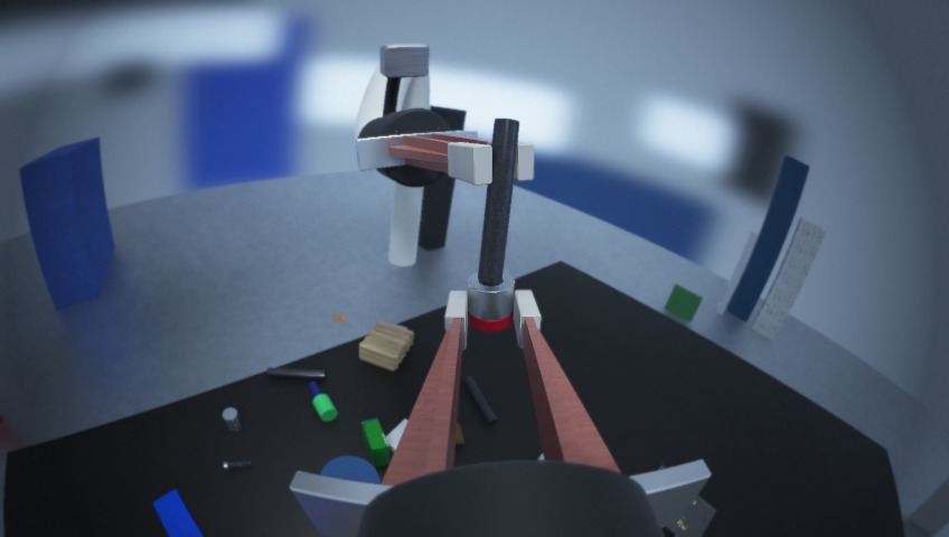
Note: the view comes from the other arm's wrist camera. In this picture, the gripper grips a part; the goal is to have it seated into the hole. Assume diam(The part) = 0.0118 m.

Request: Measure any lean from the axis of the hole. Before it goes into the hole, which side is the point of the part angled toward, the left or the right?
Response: It's angled toward the left.

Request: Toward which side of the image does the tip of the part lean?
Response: Left

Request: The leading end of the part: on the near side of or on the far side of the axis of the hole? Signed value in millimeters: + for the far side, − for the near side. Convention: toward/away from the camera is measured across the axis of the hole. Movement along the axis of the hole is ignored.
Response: -7.0

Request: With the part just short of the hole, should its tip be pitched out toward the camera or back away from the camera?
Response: Back away from the camera

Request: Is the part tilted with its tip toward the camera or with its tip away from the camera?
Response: It's tilted 11° with its tip toward the camera.
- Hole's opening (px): (490, 280)
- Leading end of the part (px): (489, 278)
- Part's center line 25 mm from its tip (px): (495, 227)
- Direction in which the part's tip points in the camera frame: [-0.10, 0.96, 0.25]
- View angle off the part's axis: 74°
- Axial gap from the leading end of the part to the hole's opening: 4.3 mm
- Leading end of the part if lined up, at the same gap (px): (490, 272)
